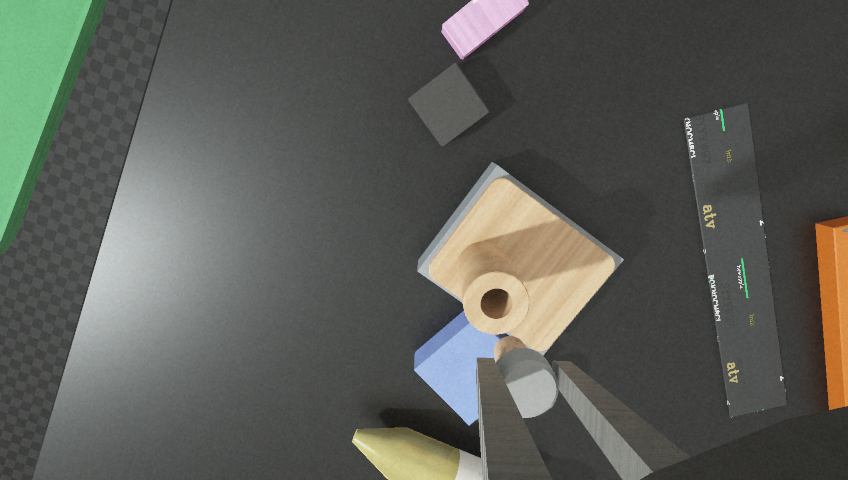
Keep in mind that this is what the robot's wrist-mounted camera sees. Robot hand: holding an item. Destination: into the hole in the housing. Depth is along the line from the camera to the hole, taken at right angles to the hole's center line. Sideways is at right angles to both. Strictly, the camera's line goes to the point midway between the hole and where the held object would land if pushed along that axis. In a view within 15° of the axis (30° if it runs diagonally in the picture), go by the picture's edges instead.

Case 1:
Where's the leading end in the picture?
(509, 350)
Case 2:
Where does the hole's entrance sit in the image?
(496, 303)
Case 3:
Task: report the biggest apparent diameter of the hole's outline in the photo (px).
32 px
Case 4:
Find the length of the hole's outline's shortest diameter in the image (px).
30 px
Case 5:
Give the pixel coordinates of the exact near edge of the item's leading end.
(504, 337)
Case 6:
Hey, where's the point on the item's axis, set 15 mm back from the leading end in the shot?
(519, 372)
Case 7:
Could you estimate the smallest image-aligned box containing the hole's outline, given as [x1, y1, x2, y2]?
[480, 288, 512, 318]
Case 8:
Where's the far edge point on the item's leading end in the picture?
(514, 363)
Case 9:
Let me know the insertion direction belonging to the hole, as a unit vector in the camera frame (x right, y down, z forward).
[0.02, -0.21, 0.98]
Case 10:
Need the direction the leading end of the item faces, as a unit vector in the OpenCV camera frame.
[-0.03, -0.21, 0.98]
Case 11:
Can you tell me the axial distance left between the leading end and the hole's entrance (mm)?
41.5 mm
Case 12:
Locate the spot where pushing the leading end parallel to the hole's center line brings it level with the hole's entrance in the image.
(493, 305)
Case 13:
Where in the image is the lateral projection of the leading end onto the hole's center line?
(513, 348)
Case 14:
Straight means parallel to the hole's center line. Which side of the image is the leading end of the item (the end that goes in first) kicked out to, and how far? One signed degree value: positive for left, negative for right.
3°
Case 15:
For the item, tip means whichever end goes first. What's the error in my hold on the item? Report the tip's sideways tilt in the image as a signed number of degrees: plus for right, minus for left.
-3°
